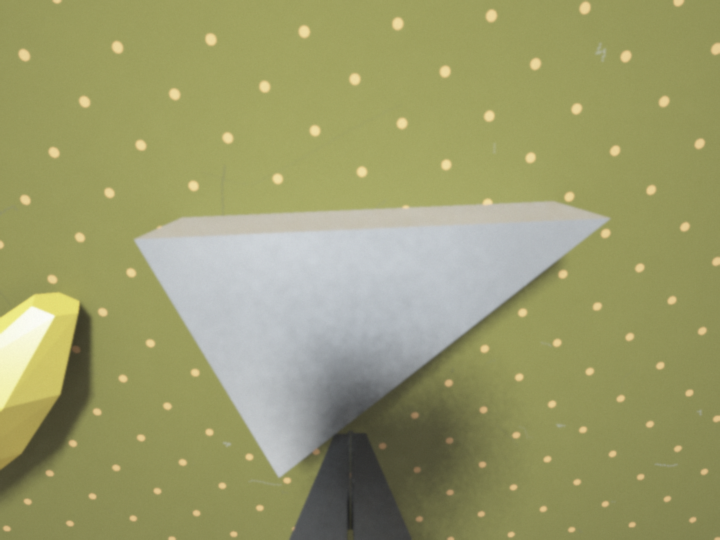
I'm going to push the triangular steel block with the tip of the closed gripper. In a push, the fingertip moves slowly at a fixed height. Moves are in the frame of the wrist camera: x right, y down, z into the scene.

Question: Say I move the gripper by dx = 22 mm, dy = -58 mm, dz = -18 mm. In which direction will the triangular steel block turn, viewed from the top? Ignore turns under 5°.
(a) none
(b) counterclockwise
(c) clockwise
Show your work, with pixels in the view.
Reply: The push goes from (350, 447) to (427, 272).
In the view, it goes mostly up.
The center of mass is at (339, 302). Projected to the push's height, it's at (339, 293).
The push's line passes right of the center of mass.
Pushing up, right of the center of mass, turns it counterclockwise.
Answer: b
